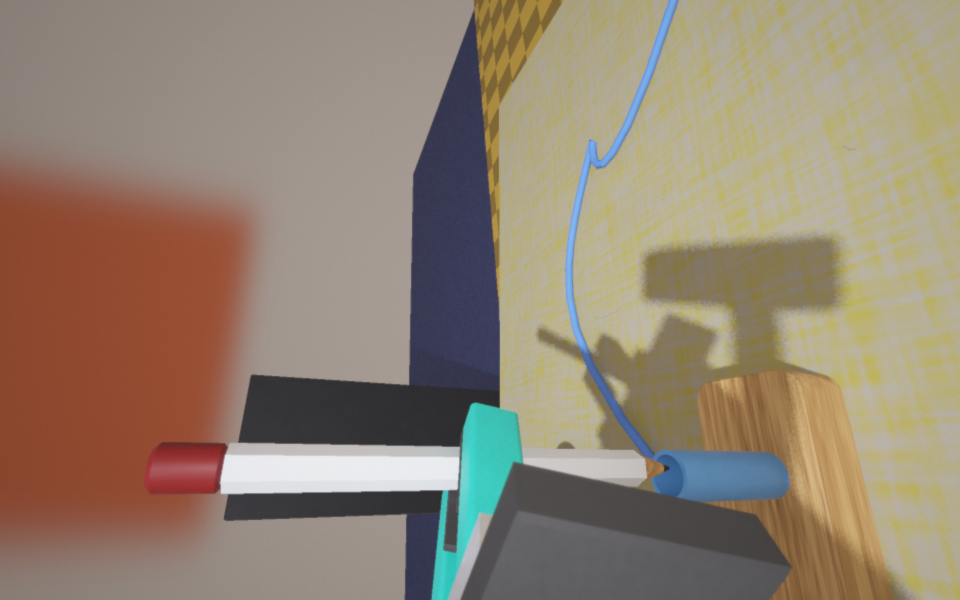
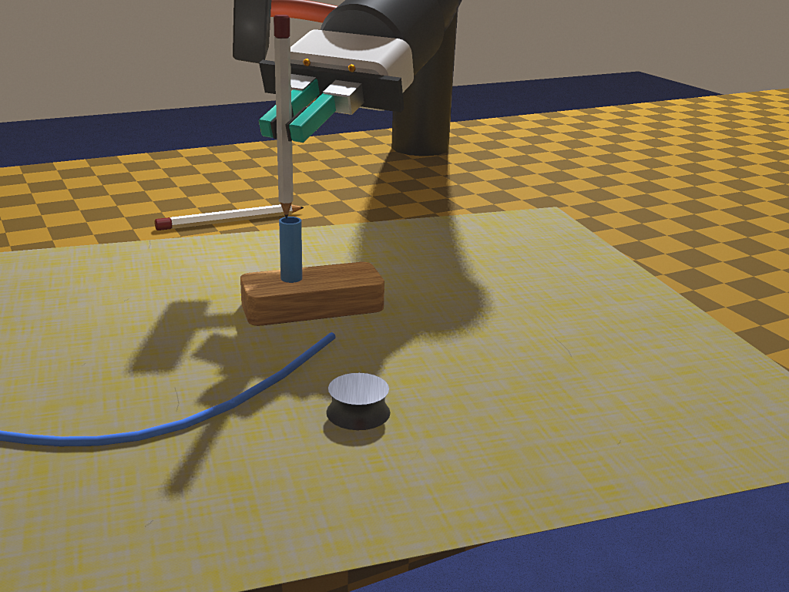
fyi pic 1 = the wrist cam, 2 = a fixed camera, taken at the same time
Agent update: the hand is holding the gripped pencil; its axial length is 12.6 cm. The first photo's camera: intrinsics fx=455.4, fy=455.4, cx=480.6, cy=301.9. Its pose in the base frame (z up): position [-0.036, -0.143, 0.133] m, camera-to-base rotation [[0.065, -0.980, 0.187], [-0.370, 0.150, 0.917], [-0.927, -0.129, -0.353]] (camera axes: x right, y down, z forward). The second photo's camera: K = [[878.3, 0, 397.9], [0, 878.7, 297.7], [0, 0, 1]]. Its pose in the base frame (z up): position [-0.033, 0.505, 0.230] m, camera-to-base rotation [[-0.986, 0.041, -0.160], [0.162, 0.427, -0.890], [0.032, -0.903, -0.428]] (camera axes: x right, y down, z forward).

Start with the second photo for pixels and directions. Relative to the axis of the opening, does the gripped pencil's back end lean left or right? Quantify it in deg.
0 degrees
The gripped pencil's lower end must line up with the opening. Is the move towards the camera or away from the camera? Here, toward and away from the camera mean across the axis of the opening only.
towards
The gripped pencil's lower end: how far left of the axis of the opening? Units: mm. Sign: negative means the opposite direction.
+2.4
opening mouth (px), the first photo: (667, 475)
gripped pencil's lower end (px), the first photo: (668, 468)
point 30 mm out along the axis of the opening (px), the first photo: (580, 476)
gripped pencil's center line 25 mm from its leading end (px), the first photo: (595, 468)
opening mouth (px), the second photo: (290, 220)
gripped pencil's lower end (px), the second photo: (286, 218)
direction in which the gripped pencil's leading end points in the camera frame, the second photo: [-0.03, 0.90, 0.43]
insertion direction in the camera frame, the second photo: [-0.03, 0.90, 0.43]
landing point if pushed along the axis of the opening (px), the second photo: (286, 219)
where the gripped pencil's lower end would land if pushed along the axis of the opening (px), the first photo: (671, 468)
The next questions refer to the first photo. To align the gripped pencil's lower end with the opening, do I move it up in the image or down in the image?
down
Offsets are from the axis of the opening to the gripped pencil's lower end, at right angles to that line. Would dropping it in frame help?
Yes
